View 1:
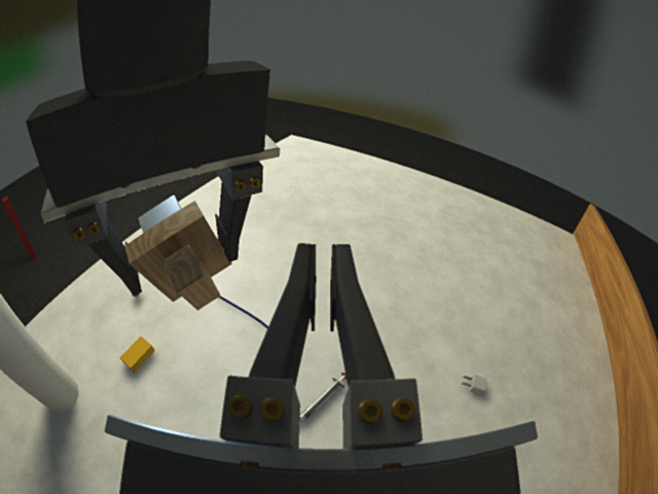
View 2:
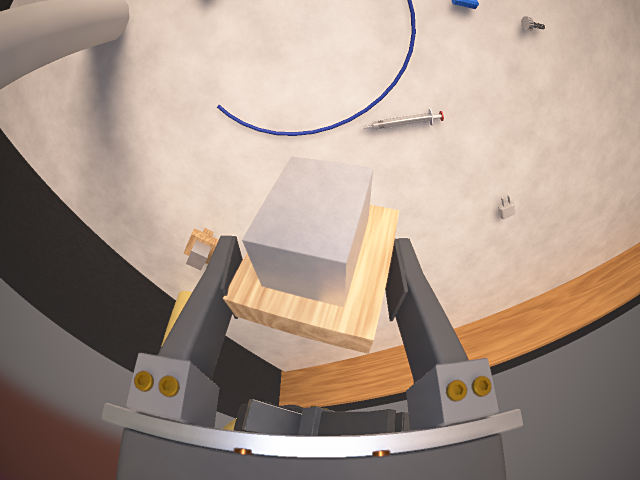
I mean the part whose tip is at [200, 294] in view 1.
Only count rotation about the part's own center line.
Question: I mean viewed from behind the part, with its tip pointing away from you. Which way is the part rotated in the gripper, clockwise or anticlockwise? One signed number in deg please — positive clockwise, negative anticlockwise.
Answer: +16.7
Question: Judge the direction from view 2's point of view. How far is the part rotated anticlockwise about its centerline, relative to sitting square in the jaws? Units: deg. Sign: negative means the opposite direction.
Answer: -16.7
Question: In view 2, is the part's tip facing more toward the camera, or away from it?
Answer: away
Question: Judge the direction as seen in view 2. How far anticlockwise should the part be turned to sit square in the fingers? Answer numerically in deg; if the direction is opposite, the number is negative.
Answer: +16.7
